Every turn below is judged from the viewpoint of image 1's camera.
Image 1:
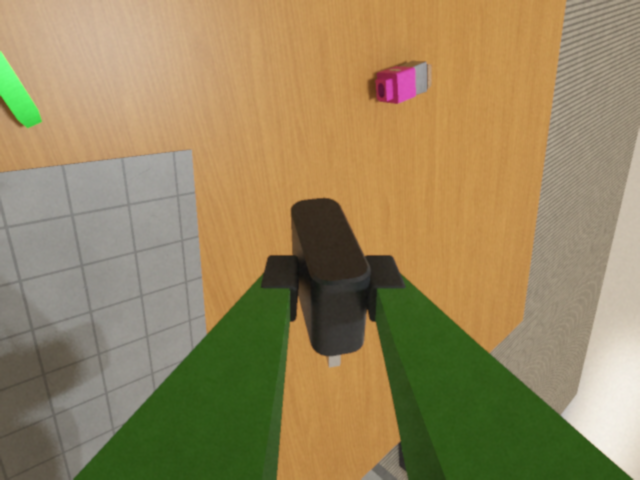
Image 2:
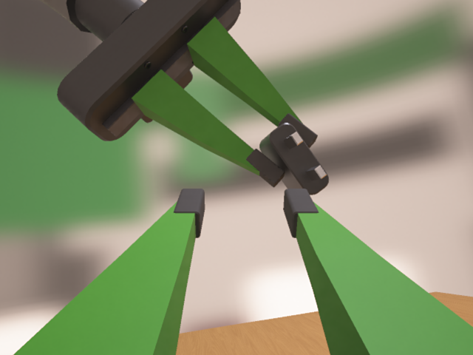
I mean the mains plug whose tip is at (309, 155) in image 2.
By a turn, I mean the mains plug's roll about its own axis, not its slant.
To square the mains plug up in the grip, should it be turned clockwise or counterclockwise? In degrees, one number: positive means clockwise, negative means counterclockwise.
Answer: 12
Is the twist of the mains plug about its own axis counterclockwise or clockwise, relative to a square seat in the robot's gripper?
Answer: Counterclockwise
